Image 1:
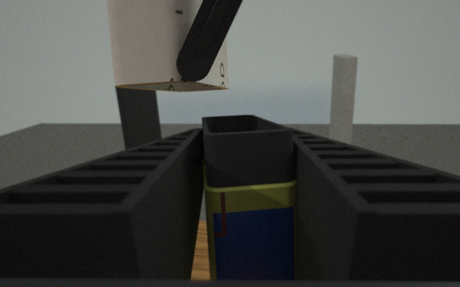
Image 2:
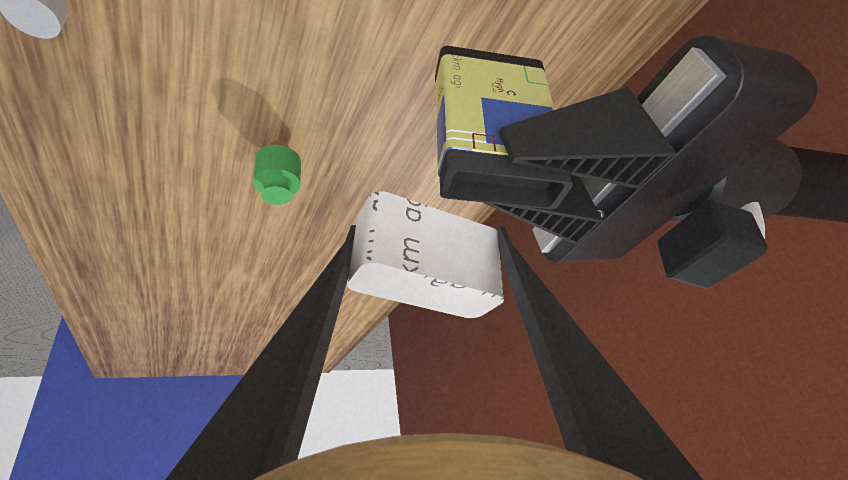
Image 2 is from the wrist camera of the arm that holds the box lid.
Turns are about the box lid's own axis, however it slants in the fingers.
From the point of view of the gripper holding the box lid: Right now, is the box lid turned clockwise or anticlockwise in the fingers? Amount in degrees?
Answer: Clockwise, 26°
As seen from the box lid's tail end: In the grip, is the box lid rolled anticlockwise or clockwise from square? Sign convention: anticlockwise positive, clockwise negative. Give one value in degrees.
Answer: -26
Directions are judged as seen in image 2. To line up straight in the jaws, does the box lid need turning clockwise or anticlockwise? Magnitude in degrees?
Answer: Anticlockwise, 26°
